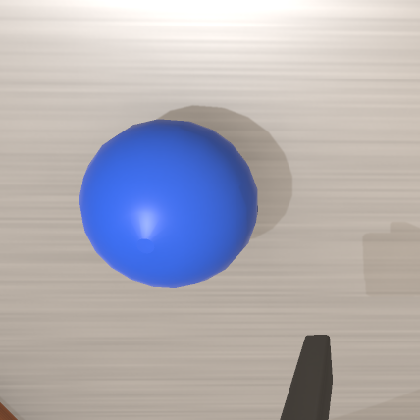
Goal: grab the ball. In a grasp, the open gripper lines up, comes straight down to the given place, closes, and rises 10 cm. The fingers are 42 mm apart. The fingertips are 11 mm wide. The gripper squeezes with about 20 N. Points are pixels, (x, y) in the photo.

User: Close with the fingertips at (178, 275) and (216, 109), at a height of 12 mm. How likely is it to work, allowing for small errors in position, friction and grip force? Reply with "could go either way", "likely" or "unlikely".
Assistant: likely
